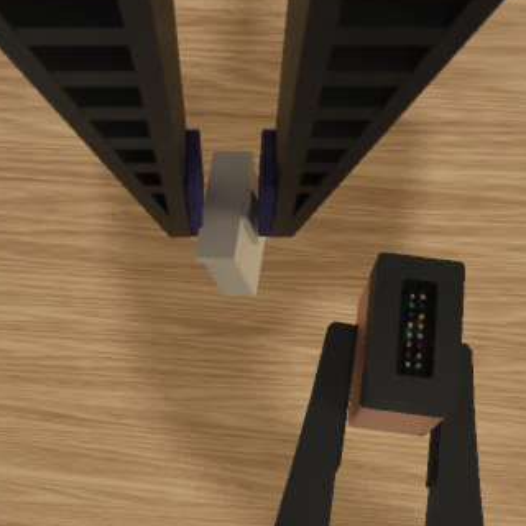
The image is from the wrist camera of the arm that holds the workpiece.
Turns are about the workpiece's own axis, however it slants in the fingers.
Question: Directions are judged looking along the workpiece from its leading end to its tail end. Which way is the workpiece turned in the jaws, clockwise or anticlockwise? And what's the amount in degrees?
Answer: 9.1° anticlockwise
